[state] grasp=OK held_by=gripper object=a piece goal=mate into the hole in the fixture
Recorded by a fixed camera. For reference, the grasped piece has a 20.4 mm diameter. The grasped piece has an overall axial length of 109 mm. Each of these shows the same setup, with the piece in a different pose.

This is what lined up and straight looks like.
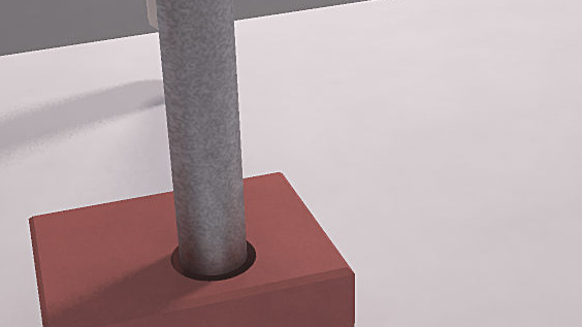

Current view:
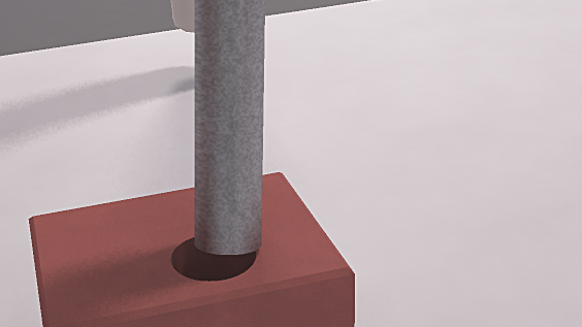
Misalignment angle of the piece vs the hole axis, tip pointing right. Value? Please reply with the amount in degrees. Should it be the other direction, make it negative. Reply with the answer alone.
-4
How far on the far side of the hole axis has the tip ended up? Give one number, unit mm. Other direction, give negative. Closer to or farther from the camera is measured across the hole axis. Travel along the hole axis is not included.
+2.4
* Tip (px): [227, 243]

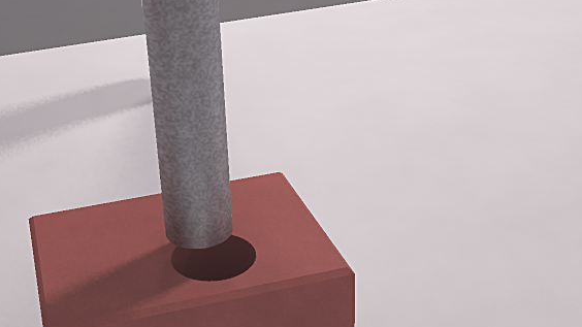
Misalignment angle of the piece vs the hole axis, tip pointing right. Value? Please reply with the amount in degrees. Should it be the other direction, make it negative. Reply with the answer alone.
0
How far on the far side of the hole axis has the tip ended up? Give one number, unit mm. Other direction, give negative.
+3.9
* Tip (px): [199, 230]
